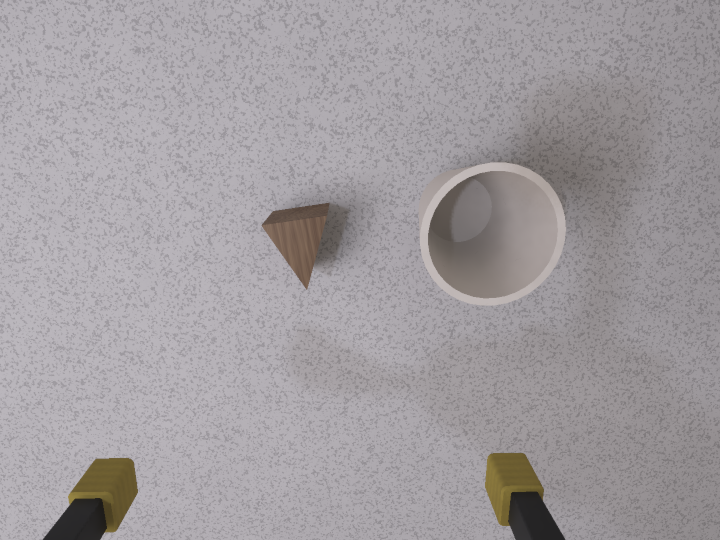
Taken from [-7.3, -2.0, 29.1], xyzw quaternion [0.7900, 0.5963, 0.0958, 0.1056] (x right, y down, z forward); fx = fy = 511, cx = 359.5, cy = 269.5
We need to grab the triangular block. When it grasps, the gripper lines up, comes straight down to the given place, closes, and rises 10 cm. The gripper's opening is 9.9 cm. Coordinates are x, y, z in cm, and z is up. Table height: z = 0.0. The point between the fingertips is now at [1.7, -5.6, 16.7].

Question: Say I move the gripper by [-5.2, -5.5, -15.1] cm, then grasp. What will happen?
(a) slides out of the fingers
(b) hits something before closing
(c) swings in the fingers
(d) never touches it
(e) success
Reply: b

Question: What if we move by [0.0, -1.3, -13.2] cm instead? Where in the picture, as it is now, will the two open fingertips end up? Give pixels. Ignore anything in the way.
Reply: [212, 316] and [398, 314]
